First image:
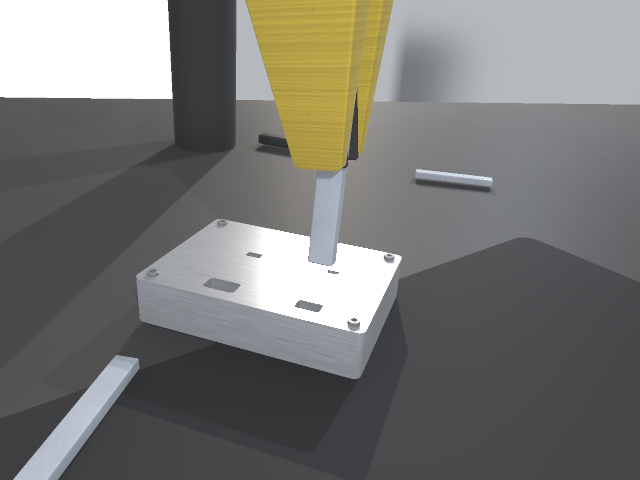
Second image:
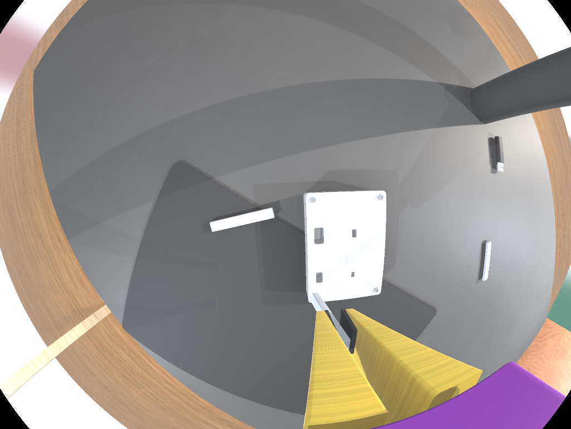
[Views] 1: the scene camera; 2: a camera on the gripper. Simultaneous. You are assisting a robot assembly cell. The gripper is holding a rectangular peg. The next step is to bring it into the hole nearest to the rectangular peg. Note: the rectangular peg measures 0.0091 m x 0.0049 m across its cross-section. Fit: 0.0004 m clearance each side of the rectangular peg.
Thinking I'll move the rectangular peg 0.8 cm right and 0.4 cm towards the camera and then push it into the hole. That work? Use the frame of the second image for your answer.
No. Tilt the rectangular peg's tail end 9° left, pivoting on its tip. Turn it 3° counterclockwise, as seen from its tail end. Then make that move, and push it straight in.
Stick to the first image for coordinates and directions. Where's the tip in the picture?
(321, 262)
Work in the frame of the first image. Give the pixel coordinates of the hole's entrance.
(308, 306)
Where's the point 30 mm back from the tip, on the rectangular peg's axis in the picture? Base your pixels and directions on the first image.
(331, 178)
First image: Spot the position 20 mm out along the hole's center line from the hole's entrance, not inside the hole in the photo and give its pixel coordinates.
(311, 259)
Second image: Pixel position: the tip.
(314, 297)
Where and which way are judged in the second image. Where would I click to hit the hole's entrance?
(319, 277)
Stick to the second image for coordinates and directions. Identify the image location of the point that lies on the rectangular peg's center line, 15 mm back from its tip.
(320, 307)
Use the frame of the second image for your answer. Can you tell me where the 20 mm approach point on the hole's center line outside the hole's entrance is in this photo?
(323, 288)
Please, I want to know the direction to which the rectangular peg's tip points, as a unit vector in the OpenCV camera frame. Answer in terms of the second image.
[-0.16, -0.09, 0.98]
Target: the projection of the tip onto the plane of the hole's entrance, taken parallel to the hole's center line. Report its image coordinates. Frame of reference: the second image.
(311, 284)
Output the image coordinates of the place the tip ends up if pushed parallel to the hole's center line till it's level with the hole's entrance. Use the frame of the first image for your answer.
(317, 318)
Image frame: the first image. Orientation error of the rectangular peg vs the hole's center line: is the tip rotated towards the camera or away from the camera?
towards
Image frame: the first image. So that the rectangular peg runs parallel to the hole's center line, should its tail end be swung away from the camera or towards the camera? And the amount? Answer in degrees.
towards, 9°
